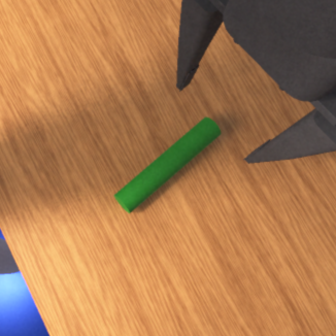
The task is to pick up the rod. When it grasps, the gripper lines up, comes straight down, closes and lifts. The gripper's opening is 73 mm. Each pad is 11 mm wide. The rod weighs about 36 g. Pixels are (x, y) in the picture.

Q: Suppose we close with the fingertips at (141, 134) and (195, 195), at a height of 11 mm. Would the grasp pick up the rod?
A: Yes.
